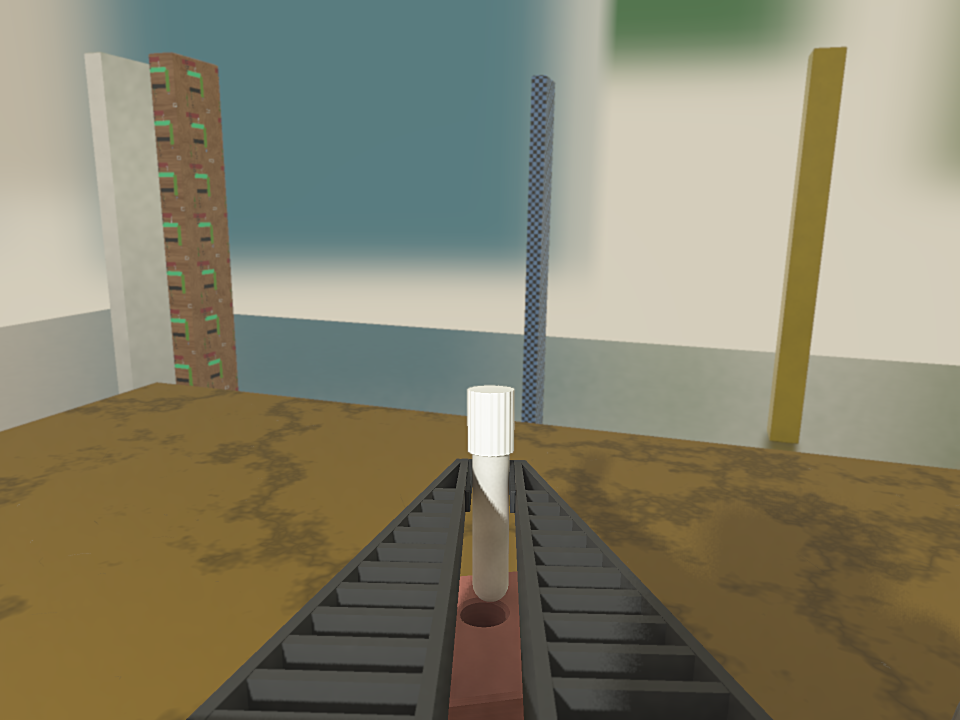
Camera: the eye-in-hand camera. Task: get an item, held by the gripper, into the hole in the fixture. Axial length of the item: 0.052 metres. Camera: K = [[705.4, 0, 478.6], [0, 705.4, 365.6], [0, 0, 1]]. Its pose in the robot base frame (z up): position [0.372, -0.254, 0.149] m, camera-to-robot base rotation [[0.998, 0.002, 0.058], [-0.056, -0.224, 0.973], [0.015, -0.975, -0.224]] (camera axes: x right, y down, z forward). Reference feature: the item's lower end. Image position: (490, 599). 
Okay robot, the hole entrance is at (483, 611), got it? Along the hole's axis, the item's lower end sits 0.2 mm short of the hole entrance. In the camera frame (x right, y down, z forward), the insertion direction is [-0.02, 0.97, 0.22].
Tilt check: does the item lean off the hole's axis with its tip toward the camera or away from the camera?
toward
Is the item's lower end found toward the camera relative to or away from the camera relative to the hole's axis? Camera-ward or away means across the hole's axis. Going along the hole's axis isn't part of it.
away
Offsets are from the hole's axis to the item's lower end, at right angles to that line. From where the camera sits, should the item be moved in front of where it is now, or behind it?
in front
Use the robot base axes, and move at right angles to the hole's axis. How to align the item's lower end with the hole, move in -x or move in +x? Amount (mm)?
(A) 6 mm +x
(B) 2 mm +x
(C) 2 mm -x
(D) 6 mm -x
C
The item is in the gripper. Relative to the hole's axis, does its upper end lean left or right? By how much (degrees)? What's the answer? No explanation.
left, 1°
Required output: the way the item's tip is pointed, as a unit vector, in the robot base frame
[0.01, -0.09, -1.00]
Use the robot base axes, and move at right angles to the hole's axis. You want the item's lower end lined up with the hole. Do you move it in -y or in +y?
-y
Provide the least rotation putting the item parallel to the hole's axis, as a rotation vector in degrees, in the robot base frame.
[5, 1, 0]
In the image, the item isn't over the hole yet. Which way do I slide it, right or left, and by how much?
Left, 2 mm
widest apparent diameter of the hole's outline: 46 px
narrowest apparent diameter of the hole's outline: 26 px
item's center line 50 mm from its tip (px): (491, 396)
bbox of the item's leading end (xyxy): [482, 596, 498, 603]
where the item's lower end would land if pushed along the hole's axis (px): (490, 600)
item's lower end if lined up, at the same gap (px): (483, 610)
